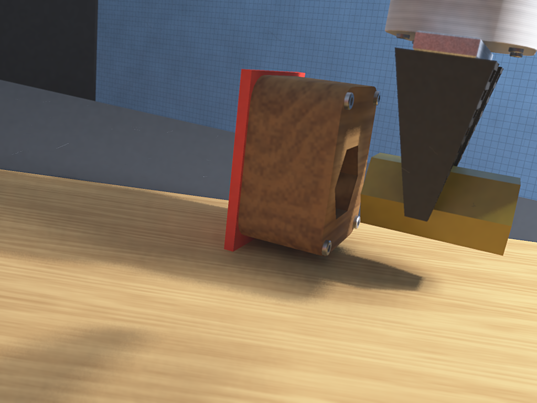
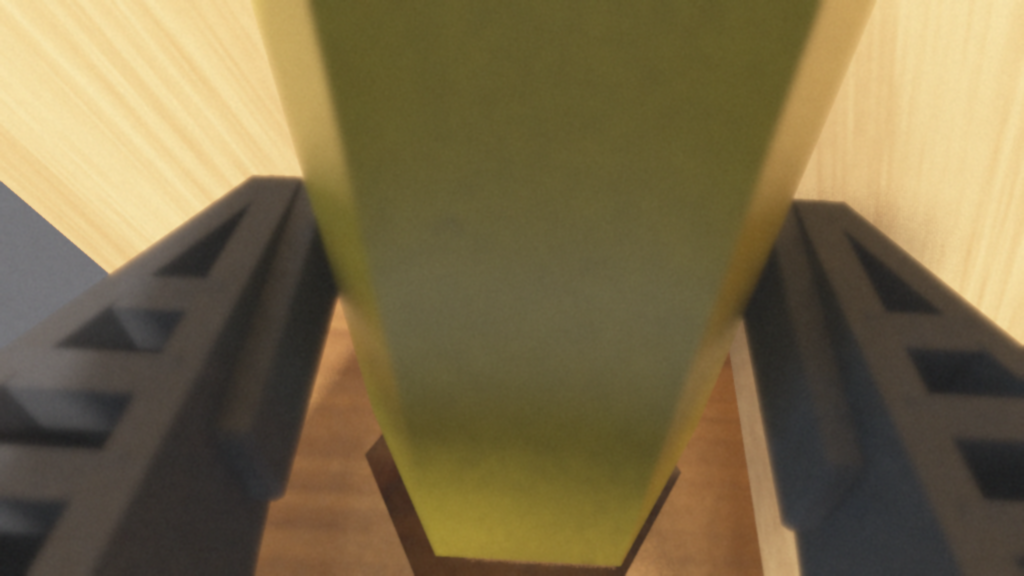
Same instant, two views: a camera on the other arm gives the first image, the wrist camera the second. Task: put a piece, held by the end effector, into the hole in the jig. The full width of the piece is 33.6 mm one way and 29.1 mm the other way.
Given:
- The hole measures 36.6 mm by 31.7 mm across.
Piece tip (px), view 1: [370, 187]
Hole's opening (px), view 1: [347, 181]
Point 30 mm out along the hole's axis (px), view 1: [413, 195]
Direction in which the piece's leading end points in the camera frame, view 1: [-0.90, -0.21, 0.37]
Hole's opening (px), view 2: [522, 463]
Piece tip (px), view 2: [533, 418]
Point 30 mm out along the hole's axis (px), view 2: [529, 306]
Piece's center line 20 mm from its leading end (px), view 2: [539, 300]
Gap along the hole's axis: 11 mm
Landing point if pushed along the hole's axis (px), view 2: [530, 464]
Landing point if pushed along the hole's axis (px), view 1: [346, 182]

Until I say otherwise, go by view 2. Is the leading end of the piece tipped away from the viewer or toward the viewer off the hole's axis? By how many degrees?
0 degrees

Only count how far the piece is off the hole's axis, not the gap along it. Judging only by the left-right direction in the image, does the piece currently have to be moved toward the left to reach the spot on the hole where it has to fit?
Yes

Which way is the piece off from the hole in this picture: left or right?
right

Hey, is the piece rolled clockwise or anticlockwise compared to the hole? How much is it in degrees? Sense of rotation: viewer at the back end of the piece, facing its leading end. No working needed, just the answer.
0 degrees

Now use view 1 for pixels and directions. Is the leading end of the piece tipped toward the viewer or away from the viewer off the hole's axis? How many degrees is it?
0 degrees
